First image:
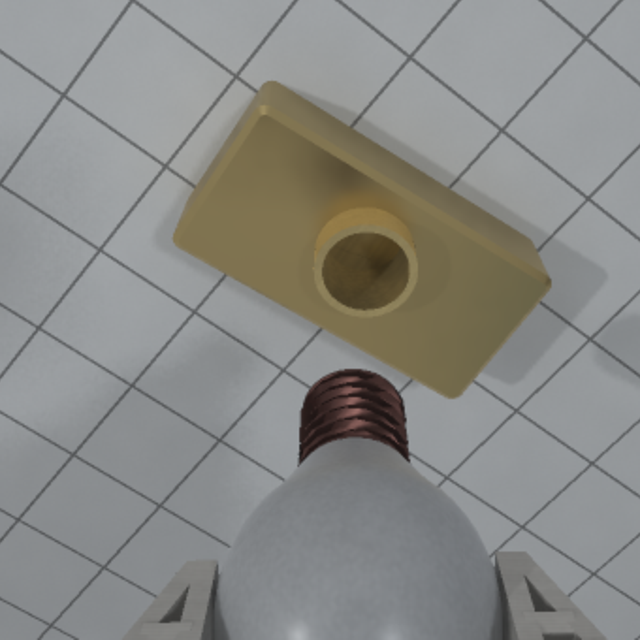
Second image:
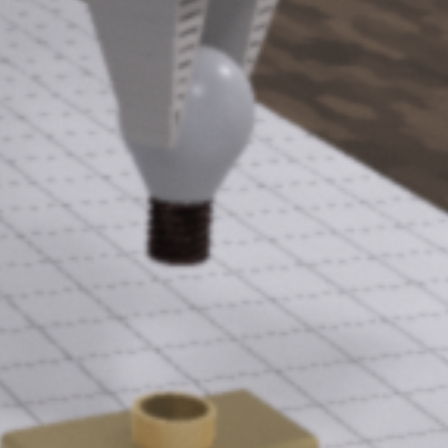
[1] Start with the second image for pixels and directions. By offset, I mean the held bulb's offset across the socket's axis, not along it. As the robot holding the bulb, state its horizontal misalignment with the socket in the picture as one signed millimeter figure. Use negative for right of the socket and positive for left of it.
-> +1.5 mm
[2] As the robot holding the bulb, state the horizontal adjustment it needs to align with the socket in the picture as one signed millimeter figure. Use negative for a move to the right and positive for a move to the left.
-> -1.5 mm
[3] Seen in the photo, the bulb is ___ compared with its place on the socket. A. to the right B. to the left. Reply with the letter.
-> B
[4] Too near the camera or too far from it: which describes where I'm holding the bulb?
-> Too far from it.
